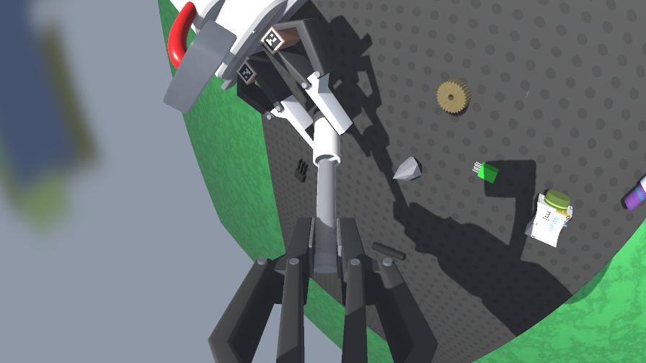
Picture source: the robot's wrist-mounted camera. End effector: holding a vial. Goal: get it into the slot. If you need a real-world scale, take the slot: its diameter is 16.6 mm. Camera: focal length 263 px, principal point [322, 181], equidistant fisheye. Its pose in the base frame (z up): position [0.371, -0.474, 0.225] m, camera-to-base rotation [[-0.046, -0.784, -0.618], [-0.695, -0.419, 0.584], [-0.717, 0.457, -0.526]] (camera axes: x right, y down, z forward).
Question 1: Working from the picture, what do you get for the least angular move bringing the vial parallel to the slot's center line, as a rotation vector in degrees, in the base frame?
[0, 0, 0]

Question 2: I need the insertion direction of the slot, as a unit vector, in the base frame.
[0.35, 0.65, -0.68]

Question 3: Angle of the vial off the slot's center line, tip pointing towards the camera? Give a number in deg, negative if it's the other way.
0

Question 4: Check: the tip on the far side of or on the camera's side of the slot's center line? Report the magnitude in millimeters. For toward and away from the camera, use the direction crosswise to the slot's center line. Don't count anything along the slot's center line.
0.0 mm

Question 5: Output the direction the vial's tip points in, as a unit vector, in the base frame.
[0.35, 0.65, -0.68]

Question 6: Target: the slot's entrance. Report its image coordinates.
[326, 161]

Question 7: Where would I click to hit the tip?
[326, 163]

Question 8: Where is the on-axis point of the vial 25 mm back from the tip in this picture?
[326, 192]

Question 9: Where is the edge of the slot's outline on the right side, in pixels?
[337, 161]

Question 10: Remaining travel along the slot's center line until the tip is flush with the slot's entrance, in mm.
1.4 mm

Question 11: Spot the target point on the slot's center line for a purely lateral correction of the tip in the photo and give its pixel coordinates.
[326, 163]

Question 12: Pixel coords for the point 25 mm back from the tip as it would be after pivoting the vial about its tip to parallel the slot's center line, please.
[326, 192]

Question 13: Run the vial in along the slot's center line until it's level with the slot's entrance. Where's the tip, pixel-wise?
[326, 161]
